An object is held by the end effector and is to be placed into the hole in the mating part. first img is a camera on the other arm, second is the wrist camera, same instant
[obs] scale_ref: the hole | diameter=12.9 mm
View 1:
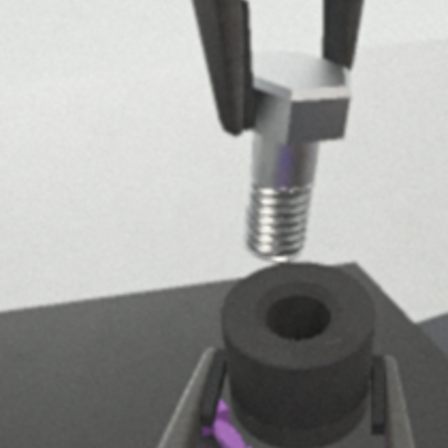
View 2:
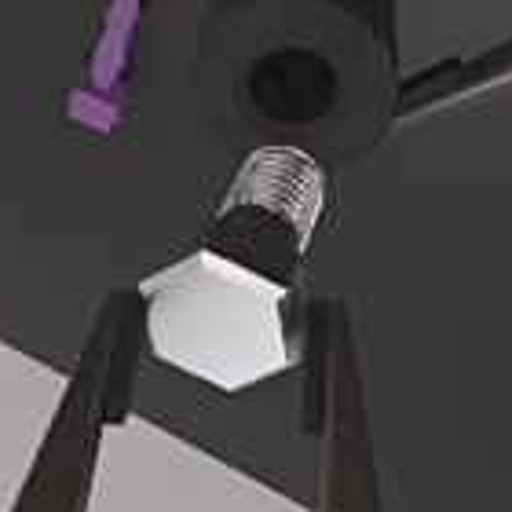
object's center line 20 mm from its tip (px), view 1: (285,147)
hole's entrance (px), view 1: (298,310)
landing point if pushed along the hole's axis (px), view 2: (288,131)
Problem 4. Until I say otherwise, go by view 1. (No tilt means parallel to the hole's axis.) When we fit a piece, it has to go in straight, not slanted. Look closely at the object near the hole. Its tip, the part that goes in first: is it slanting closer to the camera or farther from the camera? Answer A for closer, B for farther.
A
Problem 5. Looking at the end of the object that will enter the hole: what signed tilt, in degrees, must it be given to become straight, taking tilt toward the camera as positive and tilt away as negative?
-8°
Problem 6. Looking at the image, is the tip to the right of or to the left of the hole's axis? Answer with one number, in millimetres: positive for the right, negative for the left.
-4.2
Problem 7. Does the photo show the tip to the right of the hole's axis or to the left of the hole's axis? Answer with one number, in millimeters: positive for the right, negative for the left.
-4.2
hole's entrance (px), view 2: (292,94)
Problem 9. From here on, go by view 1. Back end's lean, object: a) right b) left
a
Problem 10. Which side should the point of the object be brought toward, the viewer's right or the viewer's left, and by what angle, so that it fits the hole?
The viewer's right, 8°
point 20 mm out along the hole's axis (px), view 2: (286,173)
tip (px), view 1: (273,246)
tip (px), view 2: (284,179)
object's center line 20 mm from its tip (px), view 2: (246,263)
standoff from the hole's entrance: 12.2 mm
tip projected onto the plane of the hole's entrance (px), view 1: (276,294)
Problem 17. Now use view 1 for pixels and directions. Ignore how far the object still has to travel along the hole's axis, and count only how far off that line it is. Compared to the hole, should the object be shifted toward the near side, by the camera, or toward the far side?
Toward the near side, 4.7 mm.
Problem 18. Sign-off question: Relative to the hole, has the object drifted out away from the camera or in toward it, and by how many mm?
Out away from the camera, 4.7 mm
